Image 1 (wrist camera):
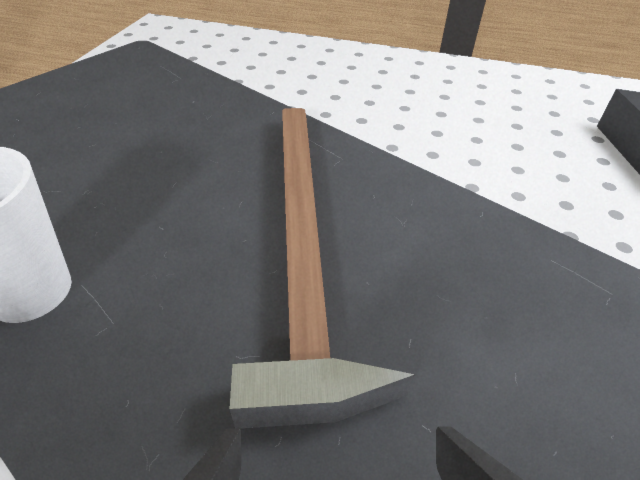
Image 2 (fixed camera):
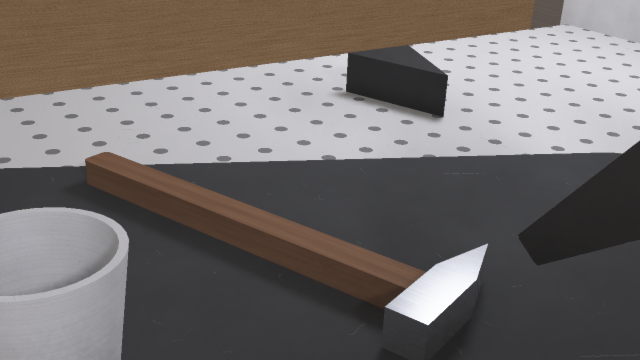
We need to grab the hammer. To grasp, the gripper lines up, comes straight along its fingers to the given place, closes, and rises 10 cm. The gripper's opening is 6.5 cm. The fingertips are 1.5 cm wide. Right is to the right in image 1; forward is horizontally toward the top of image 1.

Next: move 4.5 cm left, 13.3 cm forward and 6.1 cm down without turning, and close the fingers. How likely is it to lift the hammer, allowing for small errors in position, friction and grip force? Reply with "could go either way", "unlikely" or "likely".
unlikely

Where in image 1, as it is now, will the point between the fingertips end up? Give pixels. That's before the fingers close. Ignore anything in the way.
(257, 265)

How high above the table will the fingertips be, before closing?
1.0 cm

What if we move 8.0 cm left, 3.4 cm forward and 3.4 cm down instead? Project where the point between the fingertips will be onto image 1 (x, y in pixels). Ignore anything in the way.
(150, 395)

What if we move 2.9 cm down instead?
(335, 477)

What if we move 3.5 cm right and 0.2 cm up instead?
(446, 445)
